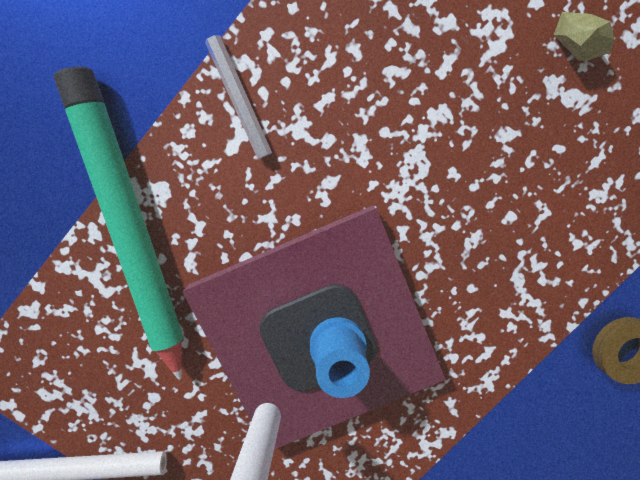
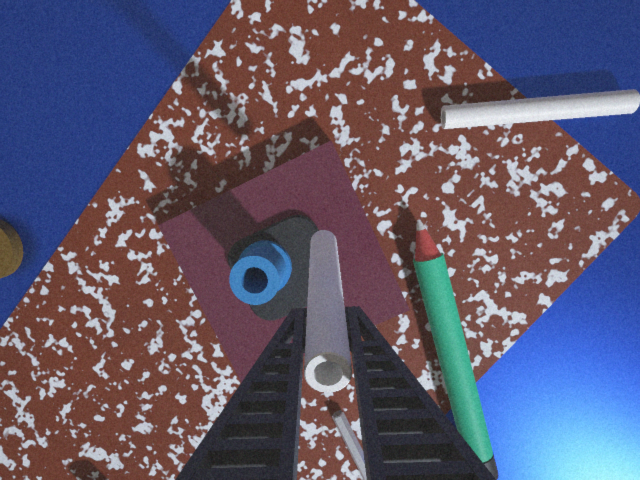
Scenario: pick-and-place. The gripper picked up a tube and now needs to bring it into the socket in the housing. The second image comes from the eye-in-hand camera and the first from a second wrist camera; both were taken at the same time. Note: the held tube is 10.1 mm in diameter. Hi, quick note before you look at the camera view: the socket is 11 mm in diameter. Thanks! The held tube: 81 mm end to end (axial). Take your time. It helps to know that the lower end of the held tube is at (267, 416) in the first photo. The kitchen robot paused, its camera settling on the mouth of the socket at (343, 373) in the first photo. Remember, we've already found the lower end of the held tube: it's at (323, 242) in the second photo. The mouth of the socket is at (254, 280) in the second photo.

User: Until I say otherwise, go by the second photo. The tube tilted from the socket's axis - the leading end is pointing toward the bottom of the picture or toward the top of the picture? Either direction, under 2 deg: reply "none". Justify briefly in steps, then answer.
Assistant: Leading end at (323, 242)
50 mm back along its center line: (325, 303)
If it were straight, that would be at (316, 272)
The difference has a component of 30.9 px toward the bottom of the picture
At about 3.54 px/mm, that's 30.9 / 3.54 = 8.7 mm
Its tail end leans asin(8.7 / 50) = 10° that way, so its leading end points toward the top of the picture
So: up
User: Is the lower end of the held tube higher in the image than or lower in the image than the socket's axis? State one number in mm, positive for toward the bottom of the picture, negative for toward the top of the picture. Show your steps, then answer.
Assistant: Leading end at (323, 242), socket at (254, 280)
Gap along the axis ≈ 3.0 mm
Pushed straight in, it lands at (323, 241)
Its miss has a component of 40.2 px toward the top of the picture
Scale that way ≈ 2.46 px/mm
Offset = 40.2 / 2.46 = 16.3 mm
So: -16.3
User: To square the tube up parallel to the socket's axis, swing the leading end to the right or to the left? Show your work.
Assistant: Leading end at (323, 242)
50 mm back along its center line: (325, 303)
If it were straight, that would be at (316, 272)
The difference has a component of 9.5 px to the right
At about 3.65 px/mm, that's 9.5 / 3.65 = 2.6 mm
Its tail end leans asin(2.6 / 50) = 3° that way, so its leading end points to the left
So: right
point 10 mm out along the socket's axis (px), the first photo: (345, 388)
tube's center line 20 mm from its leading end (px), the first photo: (259, 442)
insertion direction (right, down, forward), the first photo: [-0.04, -0.21, 0.98]
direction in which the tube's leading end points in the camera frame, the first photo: [0.00, -0.03, 1.00]
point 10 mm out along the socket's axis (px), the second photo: (249, 287)
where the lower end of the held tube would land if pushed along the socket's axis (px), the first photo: (268, 411)
